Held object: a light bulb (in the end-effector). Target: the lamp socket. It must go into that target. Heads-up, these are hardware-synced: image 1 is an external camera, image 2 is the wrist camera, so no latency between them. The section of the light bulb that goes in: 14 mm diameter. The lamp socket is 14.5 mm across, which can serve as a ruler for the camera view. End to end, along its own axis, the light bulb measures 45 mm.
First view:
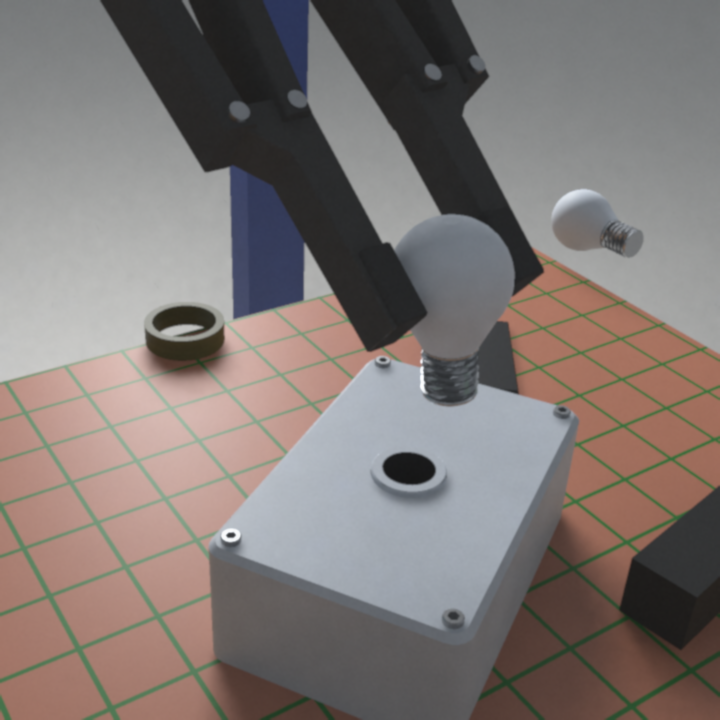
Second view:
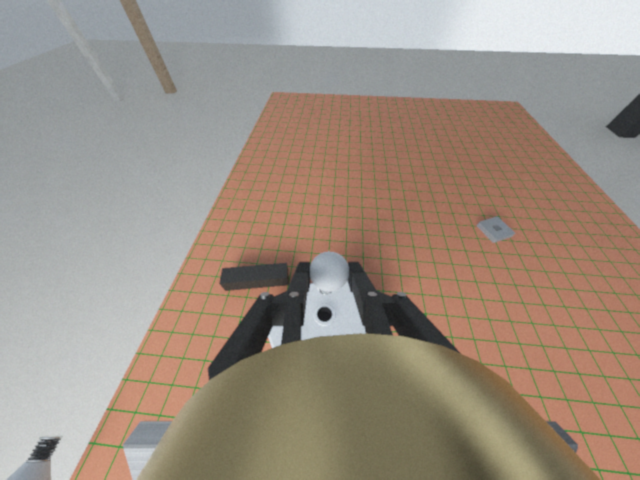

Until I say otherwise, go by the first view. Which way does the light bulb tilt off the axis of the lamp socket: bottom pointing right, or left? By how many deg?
Right, 4.7°
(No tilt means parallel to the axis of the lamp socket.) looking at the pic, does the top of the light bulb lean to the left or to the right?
left
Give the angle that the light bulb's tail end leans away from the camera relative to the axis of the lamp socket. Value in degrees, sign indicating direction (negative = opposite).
-0.8
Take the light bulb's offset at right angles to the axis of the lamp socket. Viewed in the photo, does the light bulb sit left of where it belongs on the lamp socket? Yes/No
No
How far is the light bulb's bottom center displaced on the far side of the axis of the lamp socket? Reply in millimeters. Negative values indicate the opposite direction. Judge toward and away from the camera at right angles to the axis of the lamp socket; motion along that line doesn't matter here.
-9
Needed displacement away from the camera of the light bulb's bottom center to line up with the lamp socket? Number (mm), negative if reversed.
9
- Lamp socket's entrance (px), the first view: (409, 468)
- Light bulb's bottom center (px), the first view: (449, 392)
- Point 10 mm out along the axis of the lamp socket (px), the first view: (411, 437)
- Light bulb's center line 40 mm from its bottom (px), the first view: (450, 242)
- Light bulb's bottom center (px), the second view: (325, 287)
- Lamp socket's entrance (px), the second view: (324, 314)
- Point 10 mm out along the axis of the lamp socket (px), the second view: (324, 310)
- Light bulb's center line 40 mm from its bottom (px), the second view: (330, 265)
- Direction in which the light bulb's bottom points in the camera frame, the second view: [-0.07, 0.55, 0.83]
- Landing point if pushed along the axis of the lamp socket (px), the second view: (324, 301)
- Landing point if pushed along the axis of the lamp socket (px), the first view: (438, 492)
